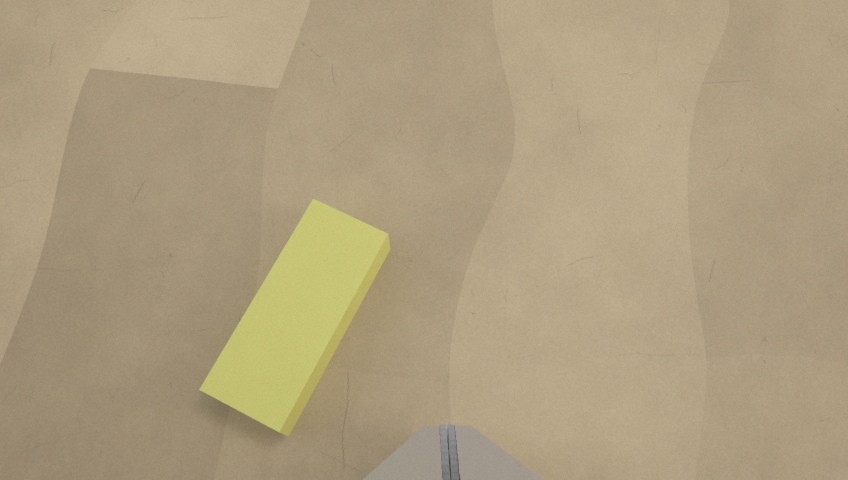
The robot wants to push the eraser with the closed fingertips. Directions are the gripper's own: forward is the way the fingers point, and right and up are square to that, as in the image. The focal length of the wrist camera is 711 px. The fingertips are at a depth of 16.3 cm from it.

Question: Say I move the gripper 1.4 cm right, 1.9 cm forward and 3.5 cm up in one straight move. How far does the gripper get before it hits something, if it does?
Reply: All the way

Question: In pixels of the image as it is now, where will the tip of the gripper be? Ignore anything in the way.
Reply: (501, 272)

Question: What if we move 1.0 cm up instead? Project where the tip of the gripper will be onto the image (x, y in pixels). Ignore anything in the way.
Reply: (446, 405)
